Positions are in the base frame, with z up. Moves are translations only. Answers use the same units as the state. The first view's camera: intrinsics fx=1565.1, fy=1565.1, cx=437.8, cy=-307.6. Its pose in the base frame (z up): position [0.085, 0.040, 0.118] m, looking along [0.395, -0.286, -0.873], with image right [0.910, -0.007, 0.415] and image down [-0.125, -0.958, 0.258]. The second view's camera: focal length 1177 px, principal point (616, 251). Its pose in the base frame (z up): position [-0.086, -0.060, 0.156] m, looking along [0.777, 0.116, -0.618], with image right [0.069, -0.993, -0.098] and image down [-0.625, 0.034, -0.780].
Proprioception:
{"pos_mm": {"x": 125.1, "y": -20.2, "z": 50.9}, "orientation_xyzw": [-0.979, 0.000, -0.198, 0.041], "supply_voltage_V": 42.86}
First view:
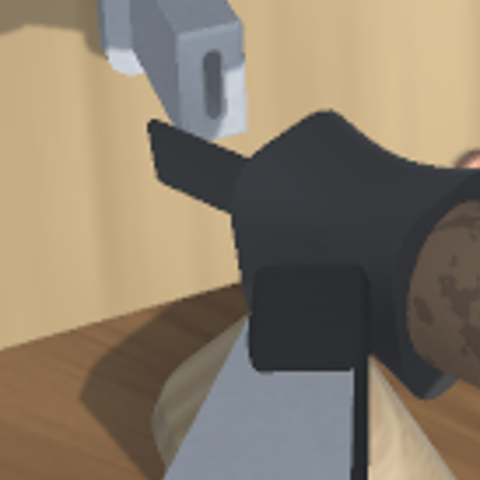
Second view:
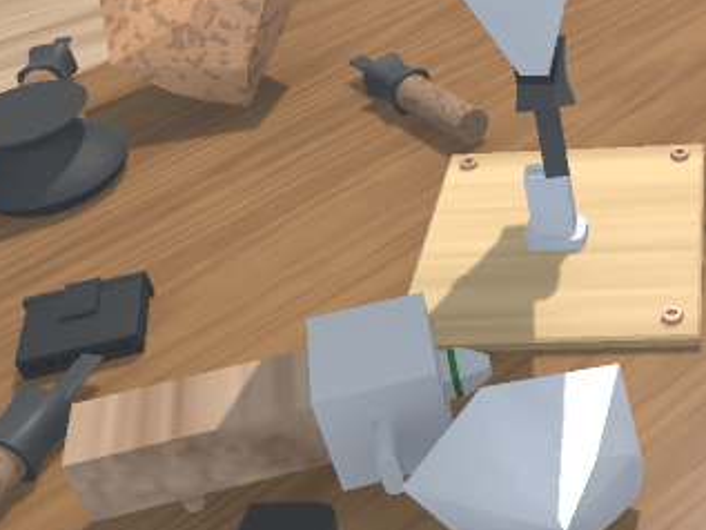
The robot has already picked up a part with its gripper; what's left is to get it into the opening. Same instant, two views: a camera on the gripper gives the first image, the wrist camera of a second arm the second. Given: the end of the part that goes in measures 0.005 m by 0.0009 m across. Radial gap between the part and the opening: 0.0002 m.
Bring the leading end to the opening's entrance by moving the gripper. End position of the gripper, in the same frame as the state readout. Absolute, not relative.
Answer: {"x": 129.8, "y": -17.1, "z": 49.7}
